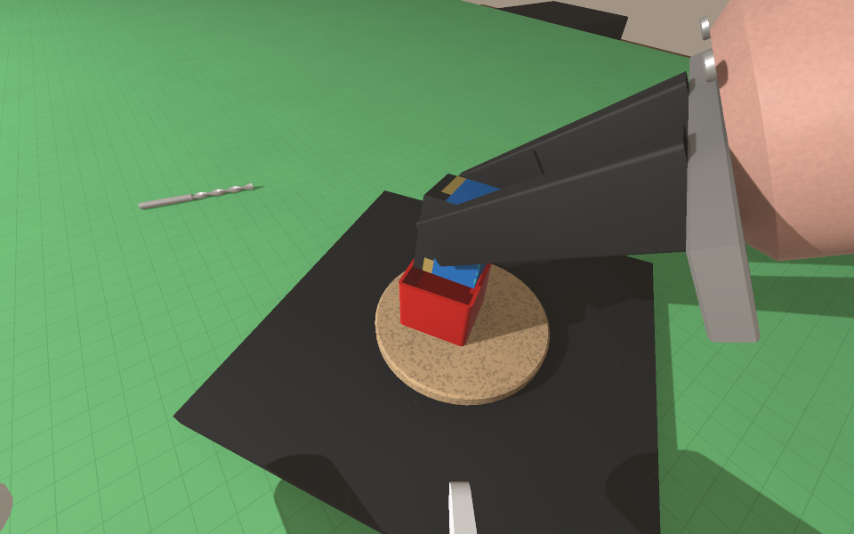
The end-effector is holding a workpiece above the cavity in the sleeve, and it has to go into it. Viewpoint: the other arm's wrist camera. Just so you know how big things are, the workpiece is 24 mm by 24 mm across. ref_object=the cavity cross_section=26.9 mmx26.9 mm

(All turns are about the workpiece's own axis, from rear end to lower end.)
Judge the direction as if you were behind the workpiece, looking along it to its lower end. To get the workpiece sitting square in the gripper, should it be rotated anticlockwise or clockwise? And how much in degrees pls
clockwise, 4 deg
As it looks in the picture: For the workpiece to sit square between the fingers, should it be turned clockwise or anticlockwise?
clockwise
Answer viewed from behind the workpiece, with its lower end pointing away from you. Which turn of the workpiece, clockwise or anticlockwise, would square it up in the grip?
clockwise
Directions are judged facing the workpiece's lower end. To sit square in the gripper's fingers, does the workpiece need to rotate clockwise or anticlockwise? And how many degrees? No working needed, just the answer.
anticlockwise, 4 deg
